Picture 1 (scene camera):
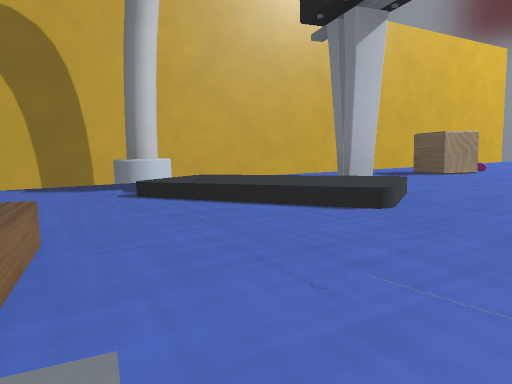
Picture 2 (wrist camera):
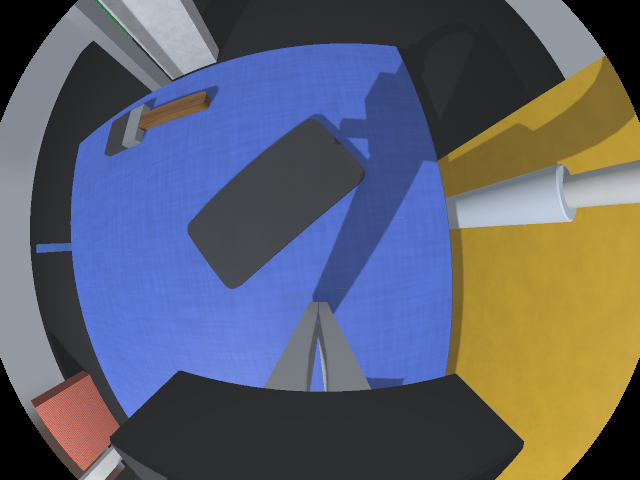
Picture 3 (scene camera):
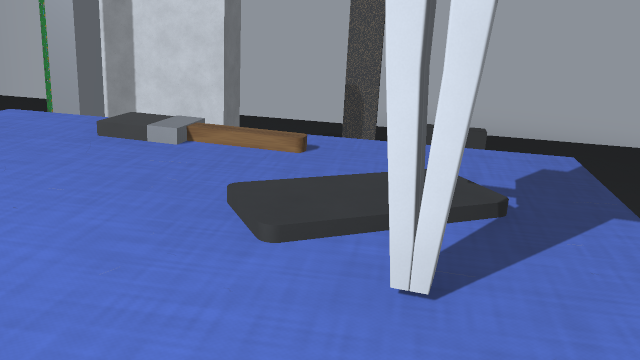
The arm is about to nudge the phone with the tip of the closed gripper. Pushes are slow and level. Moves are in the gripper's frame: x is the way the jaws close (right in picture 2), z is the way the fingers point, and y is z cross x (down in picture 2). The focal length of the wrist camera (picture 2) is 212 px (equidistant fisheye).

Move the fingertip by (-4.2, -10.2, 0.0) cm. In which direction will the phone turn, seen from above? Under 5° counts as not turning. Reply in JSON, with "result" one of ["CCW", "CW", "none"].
{"result": "none"}

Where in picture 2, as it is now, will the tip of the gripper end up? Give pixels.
(268, 189)

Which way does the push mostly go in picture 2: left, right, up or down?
up

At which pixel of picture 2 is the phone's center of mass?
(270, 201)
